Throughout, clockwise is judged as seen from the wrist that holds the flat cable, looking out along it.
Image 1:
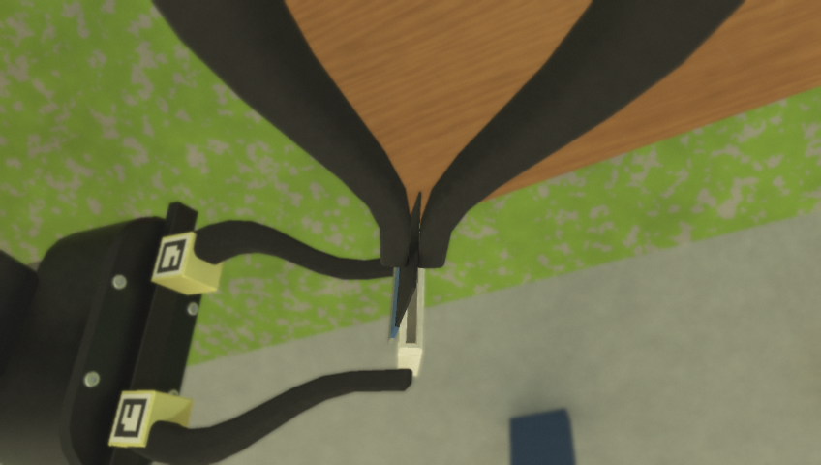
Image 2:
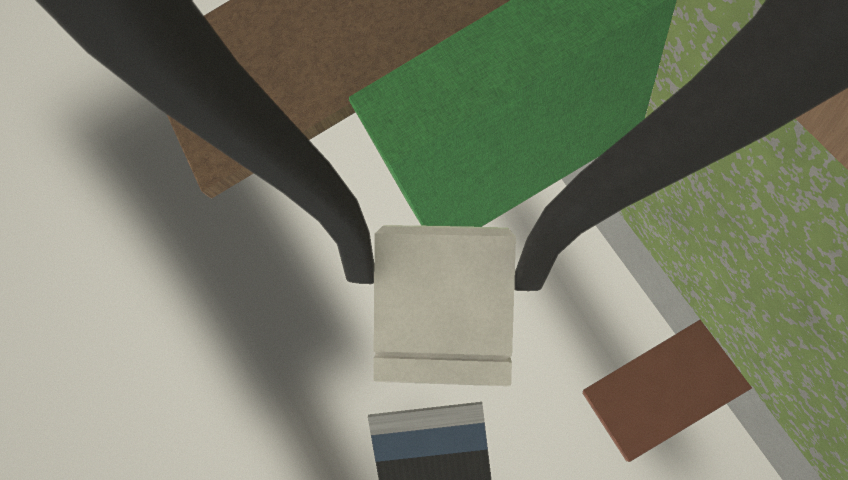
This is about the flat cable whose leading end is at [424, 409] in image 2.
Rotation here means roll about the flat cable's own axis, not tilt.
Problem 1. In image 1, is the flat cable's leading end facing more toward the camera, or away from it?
away
